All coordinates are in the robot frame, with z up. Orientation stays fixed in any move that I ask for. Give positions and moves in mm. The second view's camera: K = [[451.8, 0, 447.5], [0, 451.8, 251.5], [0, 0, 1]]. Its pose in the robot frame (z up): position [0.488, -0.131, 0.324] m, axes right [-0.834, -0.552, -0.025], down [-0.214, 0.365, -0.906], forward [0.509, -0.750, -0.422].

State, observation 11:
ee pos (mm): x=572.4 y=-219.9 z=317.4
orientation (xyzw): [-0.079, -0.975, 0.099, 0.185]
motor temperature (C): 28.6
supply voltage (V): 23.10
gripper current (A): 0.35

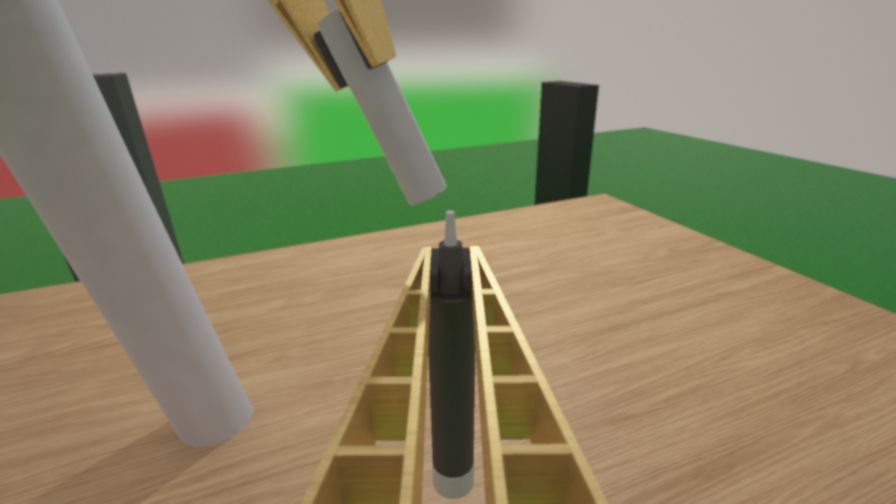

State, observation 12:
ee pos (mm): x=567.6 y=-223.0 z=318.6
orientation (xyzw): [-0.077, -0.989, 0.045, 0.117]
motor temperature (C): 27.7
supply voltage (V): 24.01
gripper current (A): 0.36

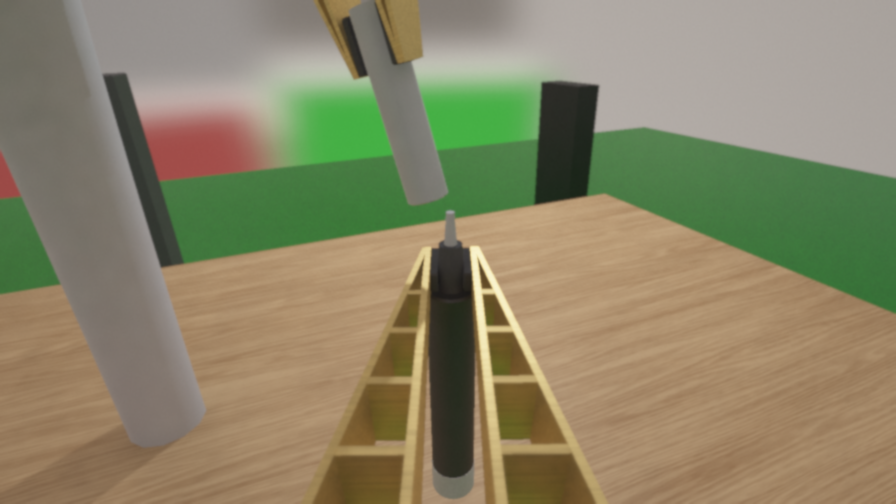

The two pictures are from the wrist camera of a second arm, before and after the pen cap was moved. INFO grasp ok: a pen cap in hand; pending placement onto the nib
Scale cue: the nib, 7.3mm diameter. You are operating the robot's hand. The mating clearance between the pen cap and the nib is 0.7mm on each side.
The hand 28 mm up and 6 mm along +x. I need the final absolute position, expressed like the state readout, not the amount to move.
x=573.6 y=-223.0 z=346.6
